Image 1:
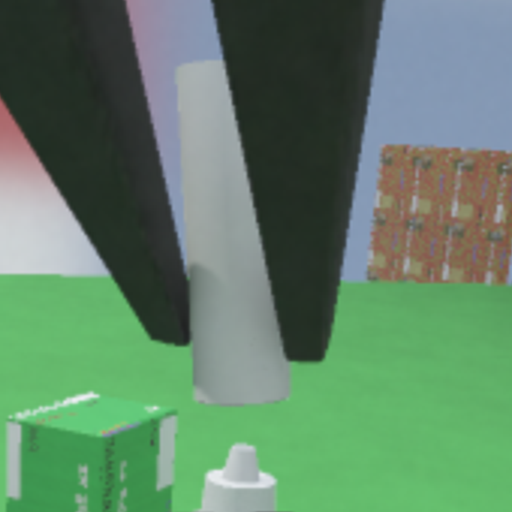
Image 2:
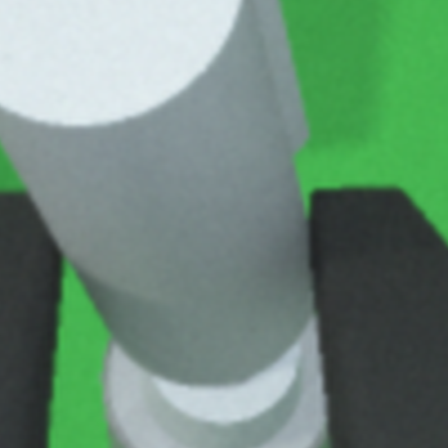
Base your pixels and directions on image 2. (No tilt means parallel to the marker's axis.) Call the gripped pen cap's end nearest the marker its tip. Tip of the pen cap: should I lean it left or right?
Left.
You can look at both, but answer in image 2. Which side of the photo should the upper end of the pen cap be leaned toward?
The right.
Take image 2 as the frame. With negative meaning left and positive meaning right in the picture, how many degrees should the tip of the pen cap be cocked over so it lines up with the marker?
-7°
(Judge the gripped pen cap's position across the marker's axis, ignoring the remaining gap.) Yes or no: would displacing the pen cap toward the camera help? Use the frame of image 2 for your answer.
Yes
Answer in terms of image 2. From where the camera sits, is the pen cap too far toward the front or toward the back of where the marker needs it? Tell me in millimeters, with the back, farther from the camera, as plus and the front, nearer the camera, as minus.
+1.2 mm
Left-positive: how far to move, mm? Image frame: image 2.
-1.3 mm
